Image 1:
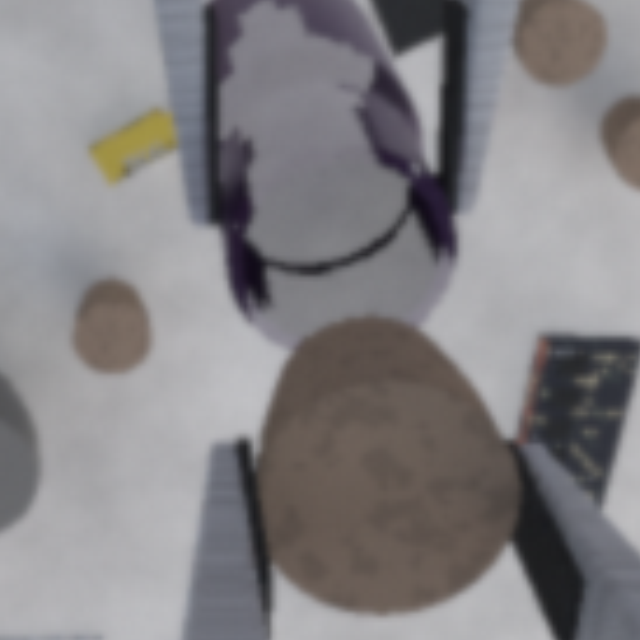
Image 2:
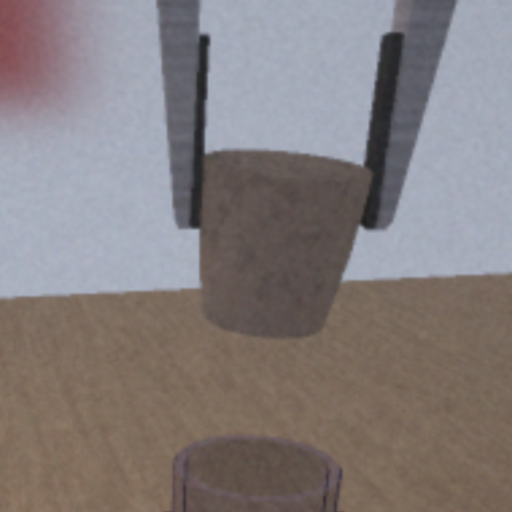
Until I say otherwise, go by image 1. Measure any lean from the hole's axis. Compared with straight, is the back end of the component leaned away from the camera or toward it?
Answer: Toward the camera
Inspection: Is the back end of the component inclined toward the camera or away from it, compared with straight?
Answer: The back end is inclined 6.0° toward the camera.
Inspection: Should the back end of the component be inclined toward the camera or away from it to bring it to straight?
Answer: The back end should be inclined 6.0° away from the camera.
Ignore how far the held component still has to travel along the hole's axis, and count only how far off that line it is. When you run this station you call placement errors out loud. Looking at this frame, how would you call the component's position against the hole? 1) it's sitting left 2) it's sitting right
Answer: 1
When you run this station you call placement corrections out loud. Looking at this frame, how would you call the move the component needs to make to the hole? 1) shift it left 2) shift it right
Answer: 2
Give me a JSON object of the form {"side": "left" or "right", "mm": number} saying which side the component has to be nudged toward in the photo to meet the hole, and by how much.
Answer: {"side": "right", "mm": 3}
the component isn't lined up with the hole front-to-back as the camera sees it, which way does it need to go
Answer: forward, toward the camera
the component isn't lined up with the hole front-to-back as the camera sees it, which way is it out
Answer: back, away from the camera
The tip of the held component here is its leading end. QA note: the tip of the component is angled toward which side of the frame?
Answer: Right
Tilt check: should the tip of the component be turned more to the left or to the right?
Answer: left
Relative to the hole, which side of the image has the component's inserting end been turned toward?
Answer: Right
